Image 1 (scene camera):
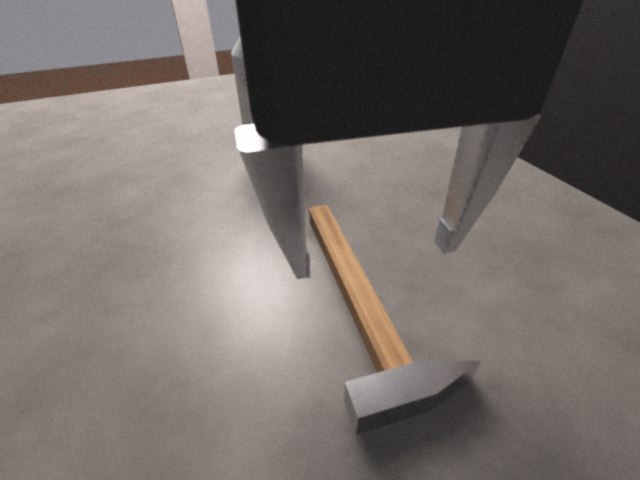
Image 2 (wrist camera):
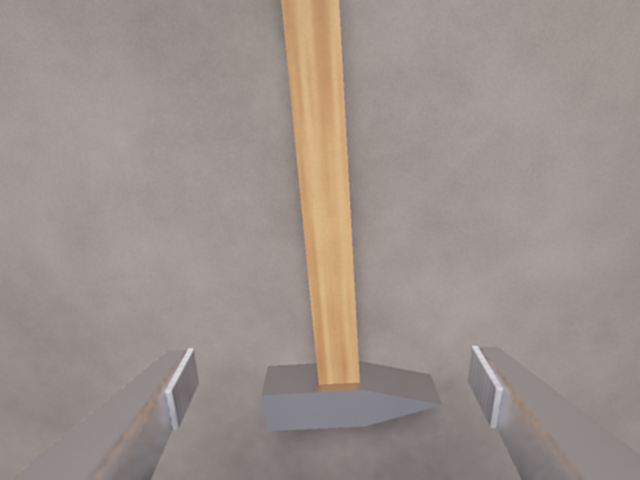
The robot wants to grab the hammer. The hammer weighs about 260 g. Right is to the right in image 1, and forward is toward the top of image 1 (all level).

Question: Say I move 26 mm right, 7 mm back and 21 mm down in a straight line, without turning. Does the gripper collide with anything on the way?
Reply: No.
